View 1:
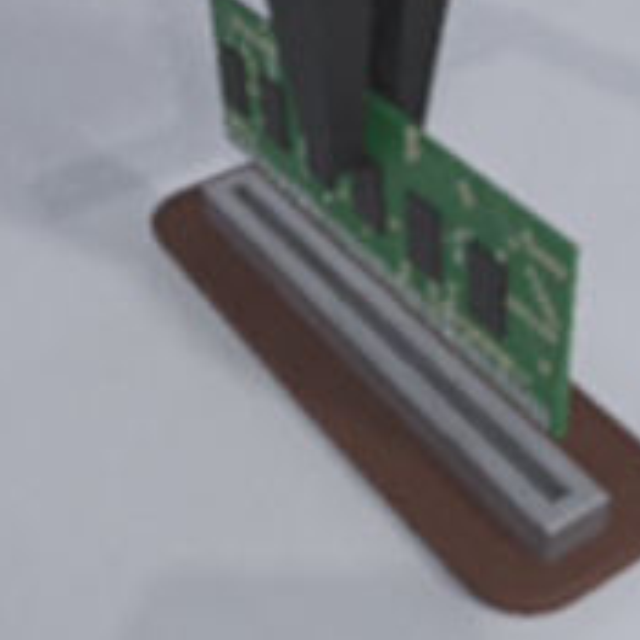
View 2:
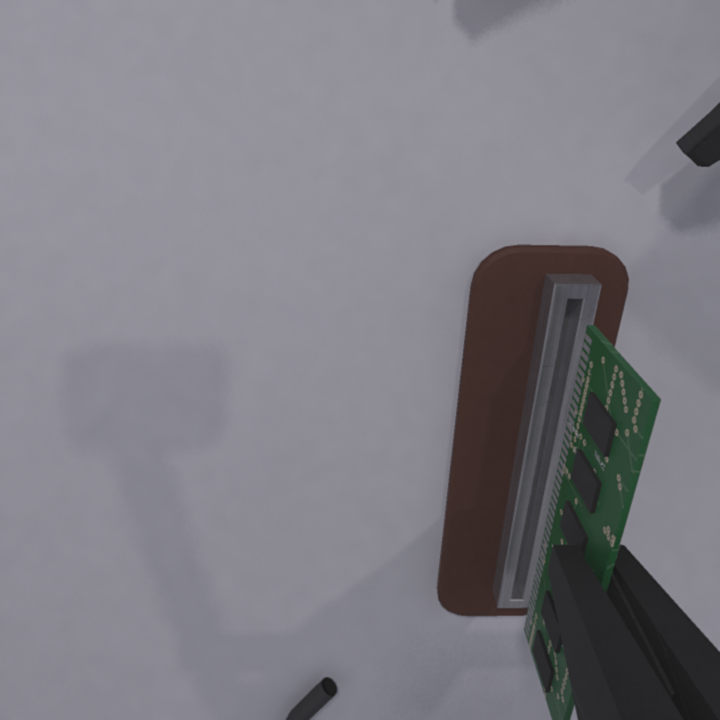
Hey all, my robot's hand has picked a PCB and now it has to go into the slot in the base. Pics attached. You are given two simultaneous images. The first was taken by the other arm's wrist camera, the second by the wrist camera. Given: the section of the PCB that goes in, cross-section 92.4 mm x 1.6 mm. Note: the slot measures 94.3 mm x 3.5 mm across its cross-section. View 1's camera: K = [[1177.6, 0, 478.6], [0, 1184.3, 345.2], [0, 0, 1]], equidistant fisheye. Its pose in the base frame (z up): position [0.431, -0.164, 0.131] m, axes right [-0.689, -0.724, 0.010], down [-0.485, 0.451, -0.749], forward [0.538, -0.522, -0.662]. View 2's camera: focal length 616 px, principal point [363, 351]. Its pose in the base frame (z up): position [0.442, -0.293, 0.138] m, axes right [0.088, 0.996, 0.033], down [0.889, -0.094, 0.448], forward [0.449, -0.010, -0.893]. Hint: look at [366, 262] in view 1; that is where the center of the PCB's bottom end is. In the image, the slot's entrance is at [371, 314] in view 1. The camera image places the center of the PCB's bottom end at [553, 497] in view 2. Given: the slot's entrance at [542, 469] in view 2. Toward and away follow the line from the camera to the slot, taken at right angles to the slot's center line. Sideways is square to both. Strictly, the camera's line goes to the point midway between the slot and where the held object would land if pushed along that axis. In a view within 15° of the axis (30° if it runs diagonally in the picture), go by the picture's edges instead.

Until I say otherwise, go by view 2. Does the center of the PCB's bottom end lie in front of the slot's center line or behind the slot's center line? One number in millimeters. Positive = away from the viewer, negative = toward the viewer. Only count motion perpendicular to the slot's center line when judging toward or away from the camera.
+1
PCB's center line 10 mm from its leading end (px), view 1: [363, 208]
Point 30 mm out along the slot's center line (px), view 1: [361, 153]
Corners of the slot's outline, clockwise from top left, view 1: [227, 187], [244, 181], [570, 488], [550, 500]
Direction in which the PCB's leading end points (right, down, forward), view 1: [-0.01, 0.75, 0.66]
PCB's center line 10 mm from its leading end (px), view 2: [567, 526]
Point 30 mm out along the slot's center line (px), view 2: [583, 556]
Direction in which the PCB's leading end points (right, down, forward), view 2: [-0.03, -0.45, 0.89]
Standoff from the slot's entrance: 10 mm
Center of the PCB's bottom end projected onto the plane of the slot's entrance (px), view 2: [542, 471]
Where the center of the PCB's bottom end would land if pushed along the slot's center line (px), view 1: [369, 312]
